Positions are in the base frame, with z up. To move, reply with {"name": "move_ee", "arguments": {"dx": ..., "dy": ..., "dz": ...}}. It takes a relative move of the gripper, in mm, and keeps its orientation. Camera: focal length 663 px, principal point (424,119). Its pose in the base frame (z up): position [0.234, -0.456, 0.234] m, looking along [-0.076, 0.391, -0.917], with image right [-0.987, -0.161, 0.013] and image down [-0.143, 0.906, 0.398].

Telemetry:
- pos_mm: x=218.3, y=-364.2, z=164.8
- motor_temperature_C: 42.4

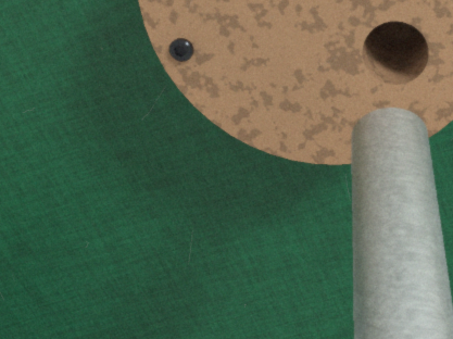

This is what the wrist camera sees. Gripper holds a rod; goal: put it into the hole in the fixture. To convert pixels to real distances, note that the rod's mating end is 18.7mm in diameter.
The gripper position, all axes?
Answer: x=218.3, y=-364.2, z=164.8
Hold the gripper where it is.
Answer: {"name": "move_ee", "arguments": {"dx": 0.0, "dy": 0.0, "dz": 0.0}}
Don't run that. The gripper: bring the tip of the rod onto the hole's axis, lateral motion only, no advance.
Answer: {"name": "move_ee", "arguments": {"dx": 1.0, "dy": -9.9, "dz": 0.0}}
